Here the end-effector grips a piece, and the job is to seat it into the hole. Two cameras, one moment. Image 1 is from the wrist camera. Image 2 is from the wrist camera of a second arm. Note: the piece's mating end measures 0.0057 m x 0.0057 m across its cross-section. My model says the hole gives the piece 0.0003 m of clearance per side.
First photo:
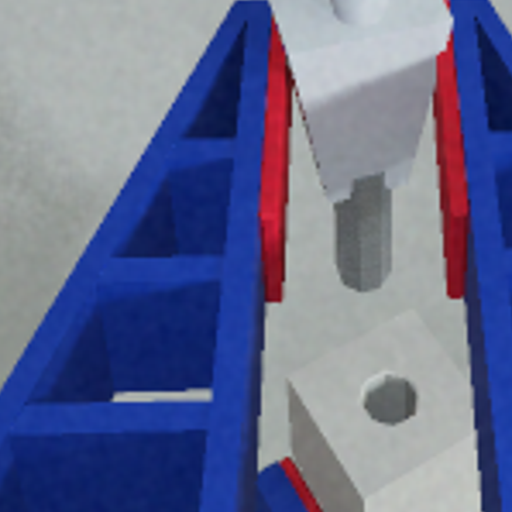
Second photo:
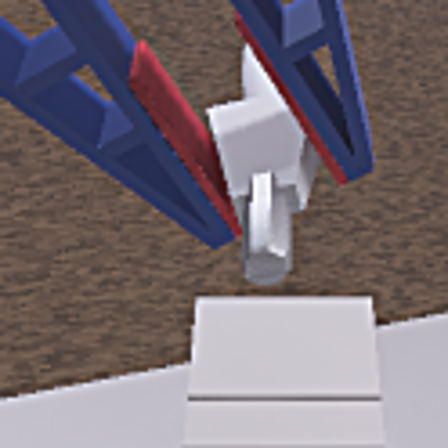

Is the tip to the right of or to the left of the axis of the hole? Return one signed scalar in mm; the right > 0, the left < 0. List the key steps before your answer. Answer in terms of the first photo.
Tip at [364, 273], hole at [389, 397]
Gap along the axis ≈ 21.9 mm
Pushed straight in, it lands at [365, 394]
Its miss has a component of 23.7 px to the left
Scale that way ≈ 8.49 px/mm
Offset = 23.7 / 8.49 = 2.8 mm
So: -2.8
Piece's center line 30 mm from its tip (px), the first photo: [360, 71]
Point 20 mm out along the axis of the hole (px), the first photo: [389, 287]
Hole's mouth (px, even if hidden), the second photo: [284, 368]
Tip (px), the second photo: [266, 268]
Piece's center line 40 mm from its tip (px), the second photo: [269, 114]
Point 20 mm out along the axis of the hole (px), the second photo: [284, 264]
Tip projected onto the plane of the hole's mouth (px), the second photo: [263, 381]
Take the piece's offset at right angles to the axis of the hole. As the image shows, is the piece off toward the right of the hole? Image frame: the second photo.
No
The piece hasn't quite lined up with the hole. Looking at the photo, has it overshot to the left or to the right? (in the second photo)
It has overshot to the left.
